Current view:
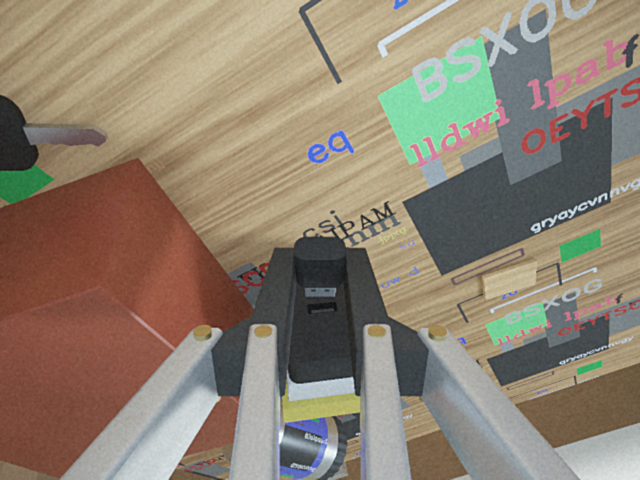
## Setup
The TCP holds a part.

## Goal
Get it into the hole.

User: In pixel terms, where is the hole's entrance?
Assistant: x=322, y=307
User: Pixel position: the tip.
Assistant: x=320, y=291
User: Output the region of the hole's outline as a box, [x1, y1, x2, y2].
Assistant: [306, 301, 338, 314]
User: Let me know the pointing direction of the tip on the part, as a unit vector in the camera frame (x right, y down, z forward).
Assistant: [0.00, 0.56, 0.83]
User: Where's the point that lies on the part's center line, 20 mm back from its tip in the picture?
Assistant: x=319, y=266
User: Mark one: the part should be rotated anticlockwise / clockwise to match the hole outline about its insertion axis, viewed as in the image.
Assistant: anticlockwise
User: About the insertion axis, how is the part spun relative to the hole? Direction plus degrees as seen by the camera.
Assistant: CW 8.4°
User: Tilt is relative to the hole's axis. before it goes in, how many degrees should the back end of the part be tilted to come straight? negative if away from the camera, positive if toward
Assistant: -11.4°
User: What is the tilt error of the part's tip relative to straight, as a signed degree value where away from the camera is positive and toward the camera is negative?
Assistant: +11.4°
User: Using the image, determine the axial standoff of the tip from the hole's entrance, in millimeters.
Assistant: 10.6
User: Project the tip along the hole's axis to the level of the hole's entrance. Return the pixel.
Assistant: x=319, y=307
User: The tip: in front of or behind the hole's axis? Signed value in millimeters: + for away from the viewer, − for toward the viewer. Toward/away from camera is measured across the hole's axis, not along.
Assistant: 0.2
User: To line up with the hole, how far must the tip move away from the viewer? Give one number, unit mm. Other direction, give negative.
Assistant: -0.2
